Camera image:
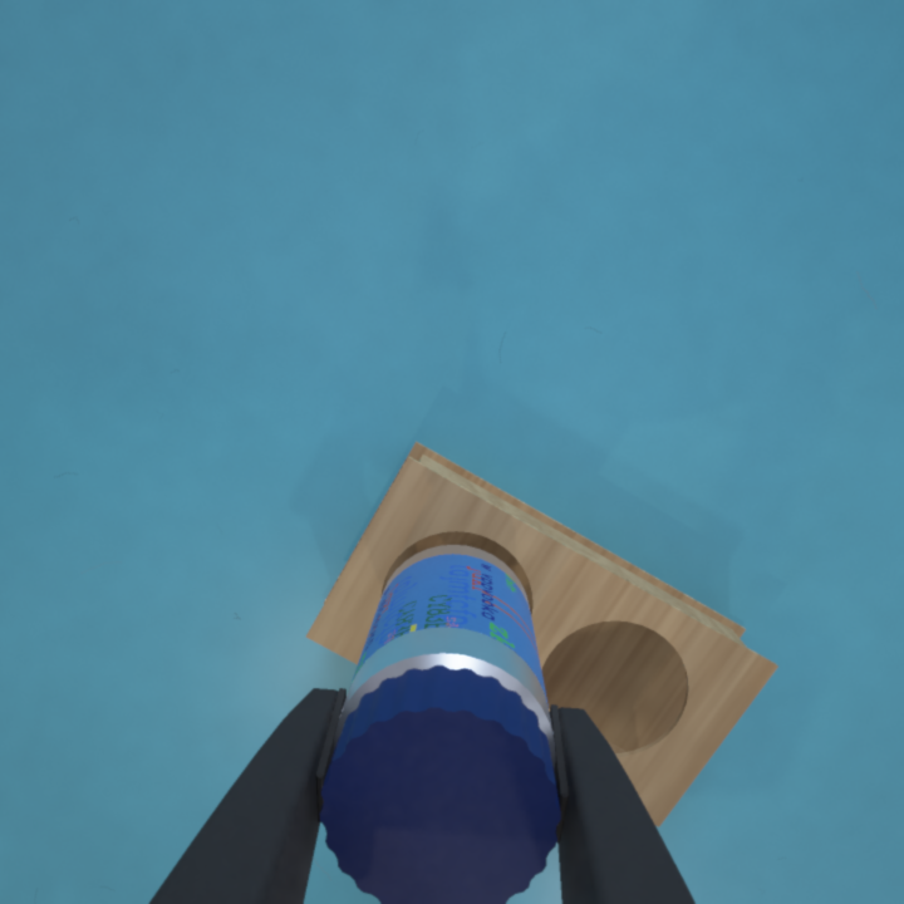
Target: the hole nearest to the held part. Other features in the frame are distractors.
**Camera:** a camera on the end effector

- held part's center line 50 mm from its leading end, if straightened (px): (446, 733)
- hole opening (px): (456, 604)
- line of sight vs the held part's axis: 25°
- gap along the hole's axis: 8.4 mm
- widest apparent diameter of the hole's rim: 152 px
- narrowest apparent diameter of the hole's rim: 141 px
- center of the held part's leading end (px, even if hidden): (454, 613)
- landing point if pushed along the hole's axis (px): (455, 599)
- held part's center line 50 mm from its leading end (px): (445, 733)
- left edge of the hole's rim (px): (380, 599)
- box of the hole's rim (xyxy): [381, 532, 532, 673]
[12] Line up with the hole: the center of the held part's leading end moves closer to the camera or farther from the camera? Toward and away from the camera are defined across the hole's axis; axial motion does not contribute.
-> farther
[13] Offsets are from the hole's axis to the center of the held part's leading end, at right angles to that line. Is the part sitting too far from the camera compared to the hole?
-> No
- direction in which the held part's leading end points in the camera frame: [0.04, -0.19, 0.98]
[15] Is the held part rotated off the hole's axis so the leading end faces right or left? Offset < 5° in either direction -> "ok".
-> ok
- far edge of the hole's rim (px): (452, 673)
